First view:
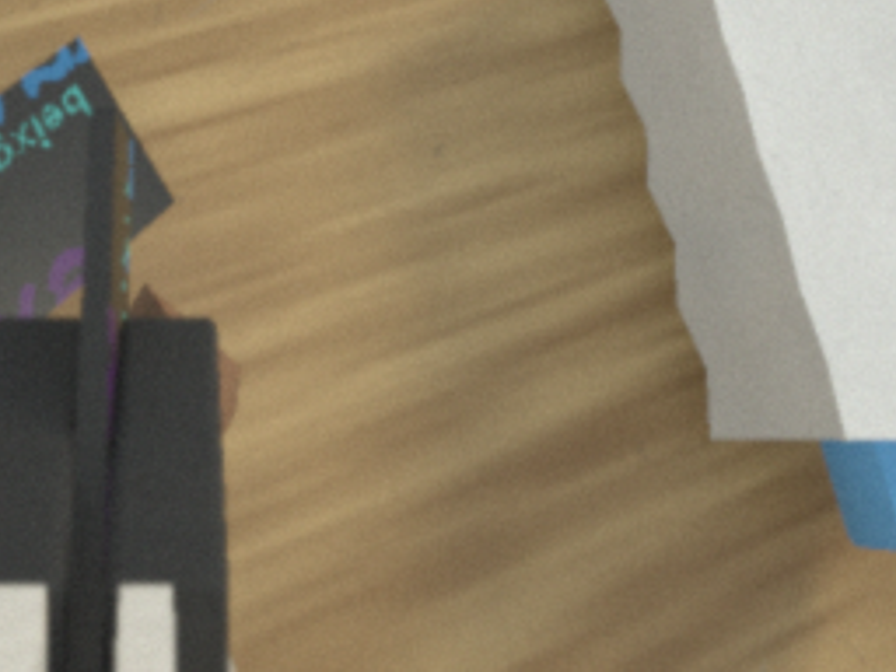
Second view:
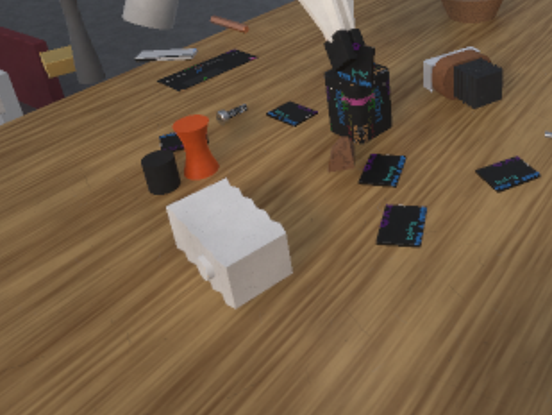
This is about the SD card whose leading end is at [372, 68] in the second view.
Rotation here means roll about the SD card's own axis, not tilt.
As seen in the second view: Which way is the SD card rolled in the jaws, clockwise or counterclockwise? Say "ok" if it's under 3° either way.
ok
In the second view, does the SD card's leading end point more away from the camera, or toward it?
Toward
